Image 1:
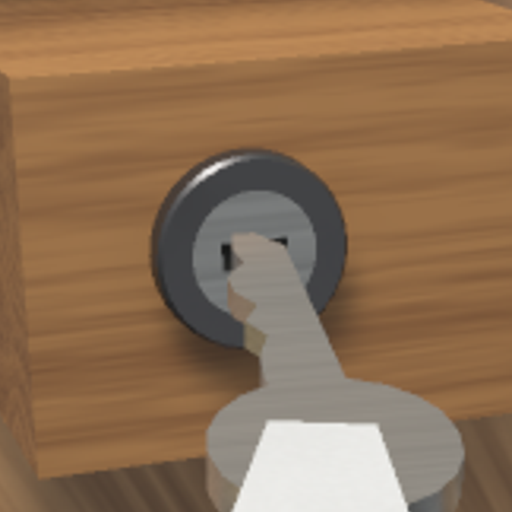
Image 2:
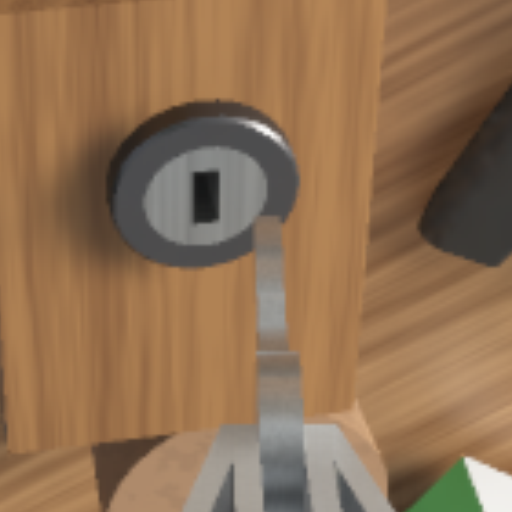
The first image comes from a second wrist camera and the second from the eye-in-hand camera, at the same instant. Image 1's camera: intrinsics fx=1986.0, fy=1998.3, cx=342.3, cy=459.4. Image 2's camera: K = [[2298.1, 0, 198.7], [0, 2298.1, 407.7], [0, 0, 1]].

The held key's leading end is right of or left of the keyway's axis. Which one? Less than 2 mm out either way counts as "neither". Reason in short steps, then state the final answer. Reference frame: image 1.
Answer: Tip at (243, 245), keyway at (255, 254)
Gap along the axis ≈ 10.1 mm
Pushed straight in, it lands at (211, 219)
Its miss has a component of 43.3 px left
Scale that way ≈ 10.21 px/mm
Offset = 43.3 / 10.21 = 4.2 mm
So: left
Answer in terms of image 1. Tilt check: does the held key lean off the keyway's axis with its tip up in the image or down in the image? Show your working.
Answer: Tip at (243, 245)
30 mm back along its center line: (315, 416)
If it were straight, that would be at (360, 343)
The difference has a component of 71.2 px down in the image
At about 12.5 px/mm, that's 71.2 / 12.5 = 5.7 mm
Its back end leans asin(5.7 / 30) = 11° that way, so its tip points up in the image
So: up
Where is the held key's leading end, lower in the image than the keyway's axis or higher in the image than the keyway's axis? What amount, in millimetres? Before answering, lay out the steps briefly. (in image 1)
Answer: Tip at (243, 245), keyway at (255, 254)
Gap along the axis ≈ 10.1 mm
Pushed straight in, it lands at (211, 219)
Its miss has a component of 39.1 px up in the image
Scale that way ≈ 10.39 px/mm
Offset = 39.1 / 10.39 = 3.8 mm
So: higher, 3.8 mm
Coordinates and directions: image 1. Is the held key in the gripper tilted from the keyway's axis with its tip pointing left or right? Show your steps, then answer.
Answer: Tip at (243, 245)
30 mm back along its center line: (315, 416)
If it were straight, that would be at (360, 343)
The difference has a component of 42.0 px left
At about 12.43 px/mm, that's 42.0 / 12.43 = 3.4 mm
Its back end leans asin(3.4 / 30) = 7° that way, so its tip points right
So: right
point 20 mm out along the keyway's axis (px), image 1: (325, 312)
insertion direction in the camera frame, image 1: [-0.34, -0.34, 0.88]
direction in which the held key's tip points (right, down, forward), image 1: [-0.23, -0.52, 0.82]
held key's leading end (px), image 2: (266, 224)
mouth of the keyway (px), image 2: (206, 196)
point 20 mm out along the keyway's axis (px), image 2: (247, 331)
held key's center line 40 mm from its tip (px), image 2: (278, 495)
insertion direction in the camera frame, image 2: [-0.19, -0.68, 0.70]
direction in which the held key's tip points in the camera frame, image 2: [0.00, -0.61, 0.79]
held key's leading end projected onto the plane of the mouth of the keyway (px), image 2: (245, 158)
